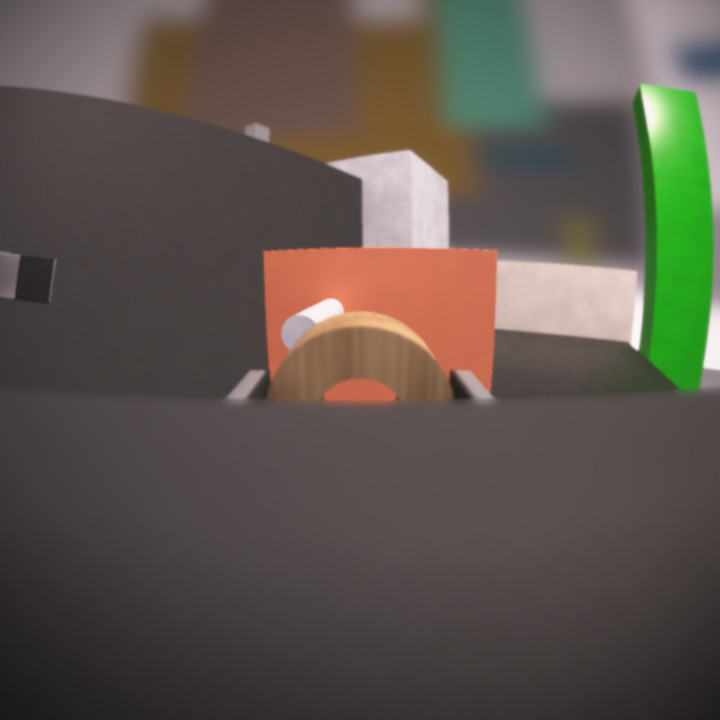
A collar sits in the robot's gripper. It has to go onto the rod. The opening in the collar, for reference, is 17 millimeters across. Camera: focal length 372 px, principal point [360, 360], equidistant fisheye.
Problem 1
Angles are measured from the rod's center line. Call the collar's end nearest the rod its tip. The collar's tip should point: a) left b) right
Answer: b

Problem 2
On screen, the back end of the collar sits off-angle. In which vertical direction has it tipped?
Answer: Down

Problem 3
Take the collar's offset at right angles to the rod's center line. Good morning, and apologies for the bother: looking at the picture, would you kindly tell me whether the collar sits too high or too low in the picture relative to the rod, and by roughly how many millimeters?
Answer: Too low, by 10.6 mm

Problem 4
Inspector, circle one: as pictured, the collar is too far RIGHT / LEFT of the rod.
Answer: Right
